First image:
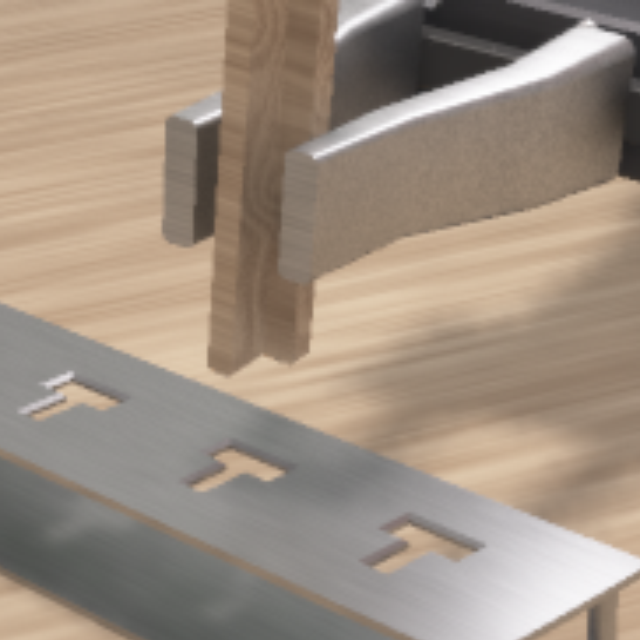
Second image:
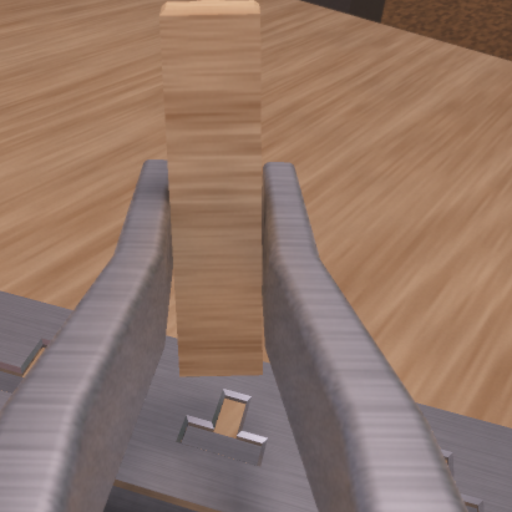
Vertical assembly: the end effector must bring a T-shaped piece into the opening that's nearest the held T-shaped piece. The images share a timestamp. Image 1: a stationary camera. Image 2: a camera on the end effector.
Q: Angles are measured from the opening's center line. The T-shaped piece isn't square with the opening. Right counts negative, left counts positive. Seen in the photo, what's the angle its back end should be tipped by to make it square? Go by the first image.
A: 7°
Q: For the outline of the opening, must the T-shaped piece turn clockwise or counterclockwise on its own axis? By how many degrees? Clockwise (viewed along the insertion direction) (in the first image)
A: Clockwise, 14°
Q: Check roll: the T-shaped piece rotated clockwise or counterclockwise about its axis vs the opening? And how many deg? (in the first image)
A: Counterclockwise, 14°
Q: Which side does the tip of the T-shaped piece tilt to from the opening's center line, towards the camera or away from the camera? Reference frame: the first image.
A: Away
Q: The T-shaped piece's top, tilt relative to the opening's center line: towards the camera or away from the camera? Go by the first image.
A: Towards
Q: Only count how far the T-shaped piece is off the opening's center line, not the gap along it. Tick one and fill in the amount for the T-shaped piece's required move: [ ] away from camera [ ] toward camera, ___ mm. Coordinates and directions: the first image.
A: Away from camera, 0.7 mm
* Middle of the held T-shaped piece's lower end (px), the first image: [244, 359]
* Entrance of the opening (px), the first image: [227, 469]
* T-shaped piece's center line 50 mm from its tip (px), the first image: [263, 79]
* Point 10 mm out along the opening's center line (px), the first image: [223, 417]
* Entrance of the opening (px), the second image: [228, 421]
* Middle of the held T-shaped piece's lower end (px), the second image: [221, 350]
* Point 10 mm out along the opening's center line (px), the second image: [233, 386]
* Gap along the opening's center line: 21.1 mm
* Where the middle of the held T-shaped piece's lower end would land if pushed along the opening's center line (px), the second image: [209, 427]
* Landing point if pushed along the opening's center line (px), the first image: [251, 469]
